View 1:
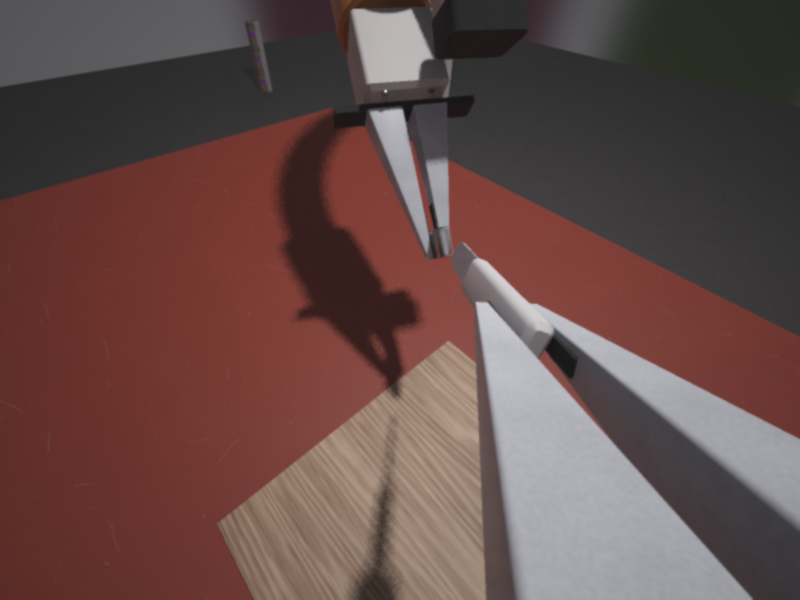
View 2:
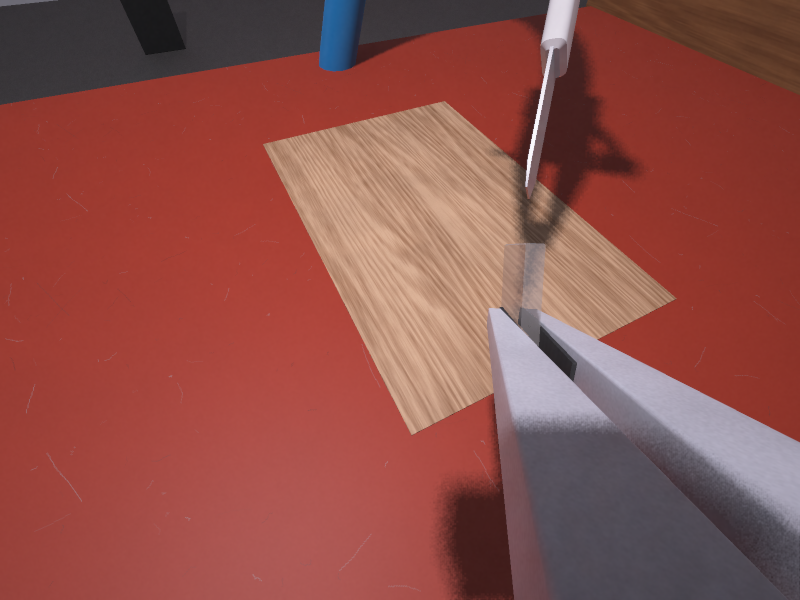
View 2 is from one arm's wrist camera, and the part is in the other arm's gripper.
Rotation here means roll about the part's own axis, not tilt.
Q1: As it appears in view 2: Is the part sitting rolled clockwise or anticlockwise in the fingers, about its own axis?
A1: Anticlockwise
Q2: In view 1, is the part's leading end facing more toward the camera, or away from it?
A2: Away
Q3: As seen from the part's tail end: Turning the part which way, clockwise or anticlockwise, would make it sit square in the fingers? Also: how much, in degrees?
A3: 18° anticlockwise
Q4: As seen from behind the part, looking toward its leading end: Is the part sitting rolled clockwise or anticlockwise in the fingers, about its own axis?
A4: Clockwise
